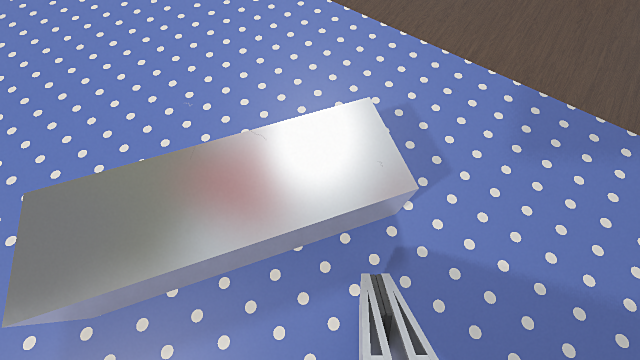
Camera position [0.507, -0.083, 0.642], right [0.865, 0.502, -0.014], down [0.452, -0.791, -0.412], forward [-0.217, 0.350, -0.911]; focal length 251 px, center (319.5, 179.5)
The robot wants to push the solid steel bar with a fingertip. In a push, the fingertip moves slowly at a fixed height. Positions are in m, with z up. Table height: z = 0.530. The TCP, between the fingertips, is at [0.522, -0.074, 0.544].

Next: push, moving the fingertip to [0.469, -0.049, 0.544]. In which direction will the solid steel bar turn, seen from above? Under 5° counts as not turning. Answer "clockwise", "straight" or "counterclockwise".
counterclockwise
